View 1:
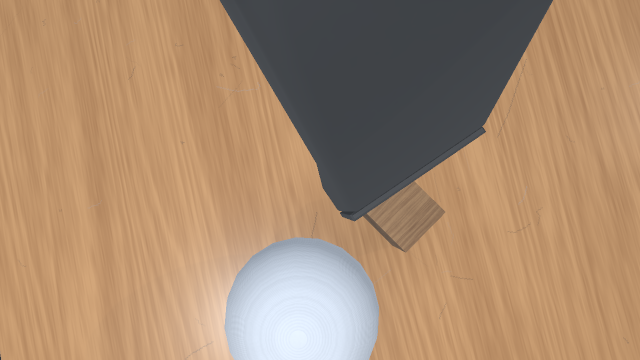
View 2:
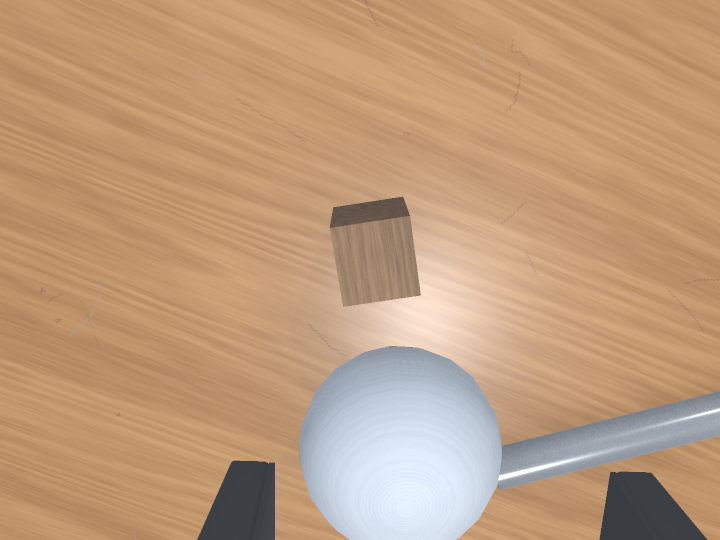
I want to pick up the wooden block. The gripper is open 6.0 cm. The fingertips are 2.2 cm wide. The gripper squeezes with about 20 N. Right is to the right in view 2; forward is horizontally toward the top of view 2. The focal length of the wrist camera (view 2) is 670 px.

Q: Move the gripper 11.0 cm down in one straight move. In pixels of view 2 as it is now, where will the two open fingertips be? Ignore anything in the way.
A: (313, 308) and (489, 314)

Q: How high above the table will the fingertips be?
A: 2.7 cm

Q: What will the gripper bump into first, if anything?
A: Nothing

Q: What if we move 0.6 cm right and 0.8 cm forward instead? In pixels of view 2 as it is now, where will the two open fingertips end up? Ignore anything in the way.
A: (309, 477) and (641, 486)

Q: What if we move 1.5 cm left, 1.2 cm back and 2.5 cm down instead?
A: (224, 487) and (492, 494)

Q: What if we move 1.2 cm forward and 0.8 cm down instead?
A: (278, 432) and (592, 441)
